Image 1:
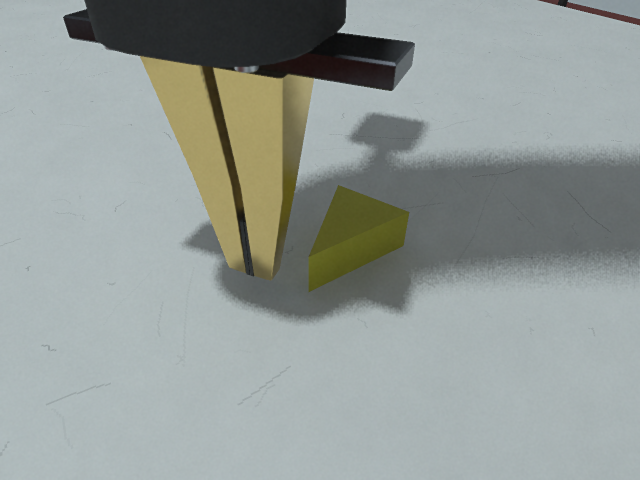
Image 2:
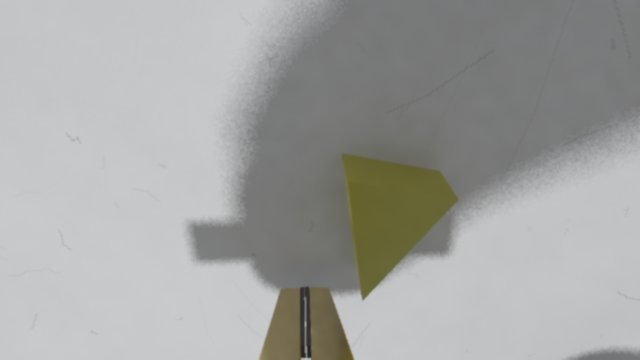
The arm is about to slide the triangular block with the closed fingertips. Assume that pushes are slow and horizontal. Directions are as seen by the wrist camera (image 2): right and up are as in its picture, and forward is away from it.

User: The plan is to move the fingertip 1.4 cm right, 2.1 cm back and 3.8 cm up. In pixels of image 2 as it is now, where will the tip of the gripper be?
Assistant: [346, 189]

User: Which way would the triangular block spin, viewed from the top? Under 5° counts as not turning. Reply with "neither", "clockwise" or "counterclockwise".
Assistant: clockwise
